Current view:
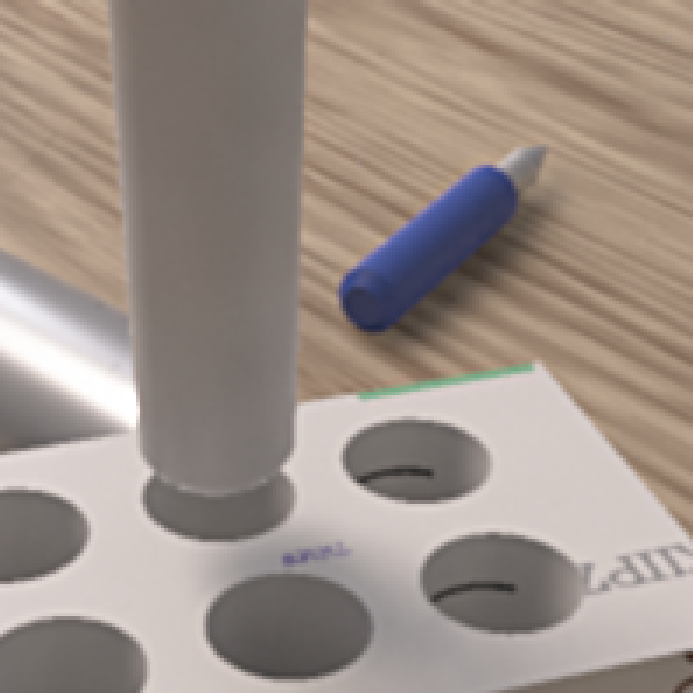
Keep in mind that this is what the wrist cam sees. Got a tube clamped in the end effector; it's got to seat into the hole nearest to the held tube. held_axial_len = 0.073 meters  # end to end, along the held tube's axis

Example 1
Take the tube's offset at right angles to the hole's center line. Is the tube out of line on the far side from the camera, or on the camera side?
On the camera side, 7.0 mm.
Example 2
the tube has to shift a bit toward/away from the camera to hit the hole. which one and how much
away, 7.0 mm
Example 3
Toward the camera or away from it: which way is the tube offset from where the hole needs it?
Toward
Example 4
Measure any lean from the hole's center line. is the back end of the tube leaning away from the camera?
no
